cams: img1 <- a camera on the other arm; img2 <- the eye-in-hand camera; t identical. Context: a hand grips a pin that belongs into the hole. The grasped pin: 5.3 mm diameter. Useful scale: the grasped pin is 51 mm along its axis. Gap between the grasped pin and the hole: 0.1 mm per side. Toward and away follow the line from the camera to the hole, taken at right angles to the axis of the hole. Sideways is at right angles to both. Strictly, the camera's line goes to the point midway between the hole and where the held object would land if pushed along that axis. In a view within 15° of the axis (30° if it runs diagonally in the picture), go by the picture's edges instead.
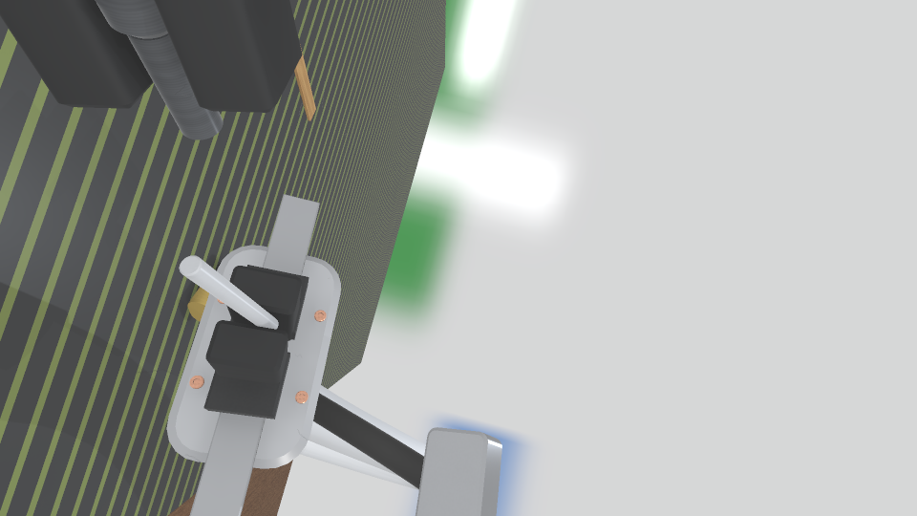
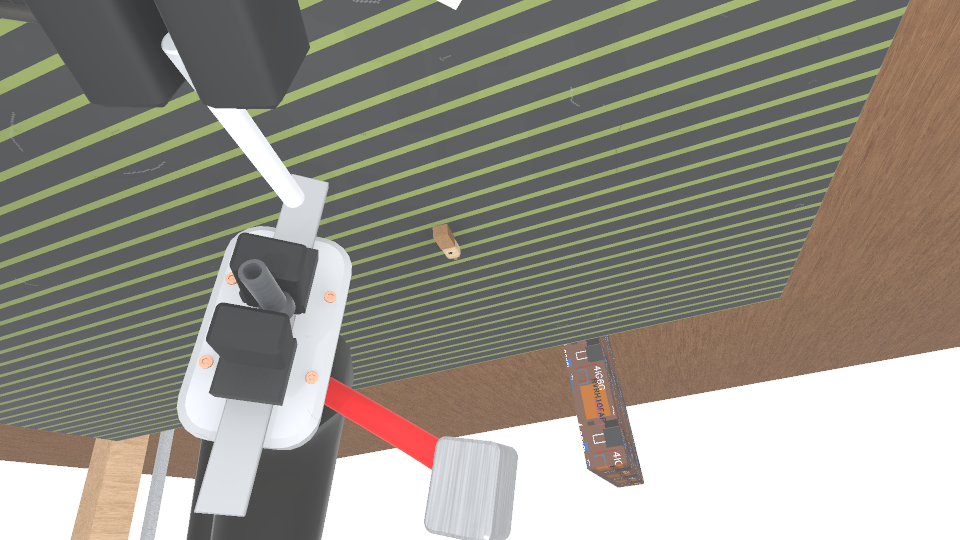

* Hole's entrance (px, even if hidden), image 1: (201, 124)
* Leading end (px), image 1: (189, 265)
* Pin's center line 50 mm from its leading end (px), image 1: (269, 324)
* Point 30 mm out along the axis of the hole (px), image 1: (243, 208)
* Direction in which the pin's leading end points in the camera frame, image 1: [-0.02, -0.40, -0.91]
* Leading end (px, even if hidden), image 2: (294, 199)
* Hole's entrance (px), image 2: (252, 271)
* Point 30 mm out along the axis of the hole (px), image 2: (212, 214)
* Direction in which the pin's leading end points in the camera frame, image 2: [0.02, 0.36, 0.93]
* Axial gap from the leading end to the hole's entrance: 0.0290 m
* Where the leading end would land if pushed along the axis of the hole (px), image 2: (318, 255)
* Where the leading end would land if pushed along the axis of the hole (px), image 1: (129, 191)
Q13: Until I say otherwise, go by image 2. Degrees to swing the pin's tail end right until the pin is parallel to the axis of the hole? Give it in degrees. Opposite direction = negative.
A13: 8.2
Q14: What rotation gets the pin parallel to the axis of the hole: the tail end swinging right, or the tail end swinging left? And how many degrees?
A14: Right, 8.2°
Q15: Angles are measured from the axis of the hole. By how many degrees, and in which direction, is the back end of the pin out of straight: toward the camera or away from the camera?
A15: 2.3°, toward the camera
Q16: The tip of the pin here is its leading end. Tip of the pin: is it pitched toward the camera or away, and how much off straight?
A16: Away, 2.3°
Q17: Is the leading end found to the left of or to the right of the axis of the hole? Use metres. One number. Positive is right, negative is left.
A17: 0.0186
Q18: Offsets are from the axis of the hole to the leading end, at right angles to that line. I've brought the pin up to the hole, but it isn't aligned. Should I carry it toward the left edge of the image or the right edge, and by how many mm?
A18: The left edge, 18.6 mm
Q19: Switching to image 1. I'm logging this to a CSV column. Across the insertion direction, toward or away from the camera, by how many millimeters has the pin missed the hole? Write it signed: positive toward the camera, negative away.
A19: 8.5
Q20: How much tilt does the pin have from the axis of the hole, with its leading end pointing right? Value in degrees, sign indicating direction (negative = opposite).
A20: -8.5
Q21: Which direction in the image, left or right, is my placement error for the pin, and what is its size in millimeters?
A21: Left, 17.3 mm
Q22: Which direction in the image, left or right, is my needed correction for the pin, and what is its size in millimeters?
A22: Right, 17.3 mm
